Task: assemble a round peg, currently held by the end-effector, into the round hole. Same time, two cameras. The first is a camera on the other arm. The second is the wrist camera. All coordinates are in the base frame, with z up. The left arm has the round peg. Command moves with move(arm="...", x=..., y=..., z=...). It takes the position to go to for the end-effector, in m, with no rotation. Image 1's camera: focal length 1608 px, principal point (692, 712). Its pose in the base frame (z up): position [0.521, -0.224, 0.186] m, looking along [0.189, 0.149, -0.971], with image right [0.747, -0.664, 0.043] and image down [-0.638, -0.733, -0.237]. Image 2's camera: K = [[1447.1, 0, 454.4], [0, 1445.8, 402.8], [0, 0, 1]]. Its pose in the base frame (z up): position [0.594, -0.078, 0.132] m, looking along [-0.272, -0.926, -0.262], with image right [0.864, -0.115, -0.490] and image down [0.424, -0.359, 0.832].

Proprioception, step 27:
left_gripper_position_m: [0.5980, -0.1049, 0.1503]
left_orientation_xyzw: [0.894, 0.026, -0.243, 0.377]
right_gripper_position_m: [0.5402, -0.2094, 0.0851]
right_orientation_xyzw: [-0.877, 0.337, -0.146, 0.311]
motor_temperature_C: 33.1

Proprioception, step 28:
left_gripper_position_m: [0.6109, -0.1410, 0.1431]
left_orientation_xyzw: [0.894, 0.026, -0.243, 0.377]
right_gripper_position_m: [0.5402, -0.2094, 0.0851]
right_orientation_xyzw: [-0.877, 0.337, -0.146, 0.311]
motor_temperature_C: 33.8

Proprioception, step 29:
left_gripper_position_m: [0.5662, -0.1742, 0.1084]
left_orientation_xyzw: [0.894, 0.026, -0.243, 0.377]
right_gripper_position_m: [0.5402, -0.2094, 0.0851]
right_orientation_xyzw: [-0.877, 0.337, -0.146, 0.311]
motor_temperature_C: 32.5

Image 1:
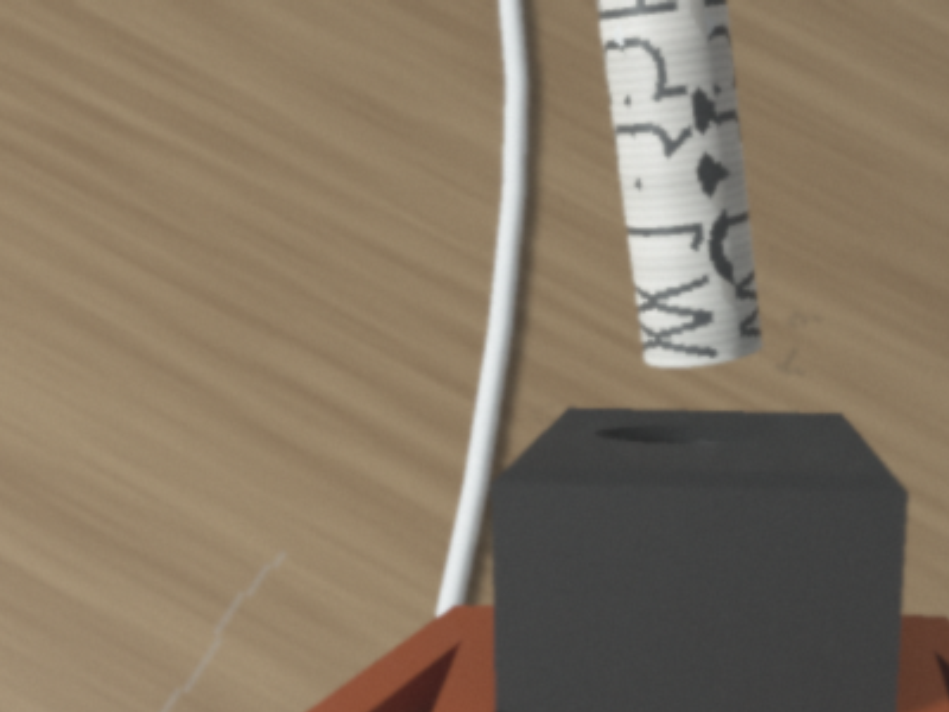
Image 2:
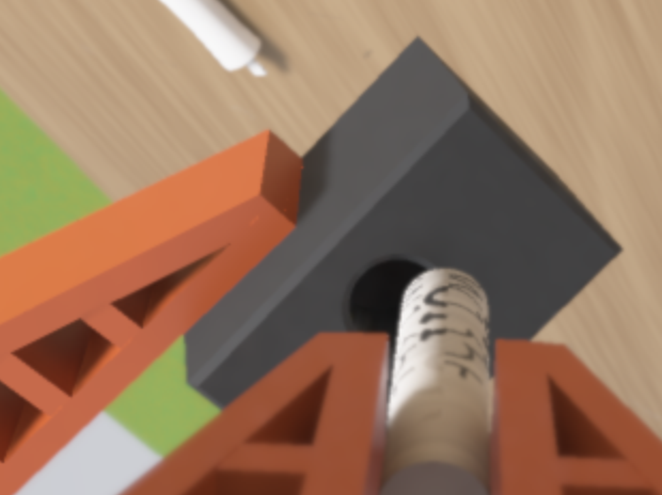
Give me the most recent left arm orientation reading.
[0.894, 0.026, -0.243, 0.377]

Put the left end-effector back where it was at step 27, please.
move(arm="left", x=0.5980, y=-0.1049, z=0.1503)

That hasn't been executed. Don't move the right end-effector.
move(arm="right", x=0.5402, y=-0.2094, z=0.0851)
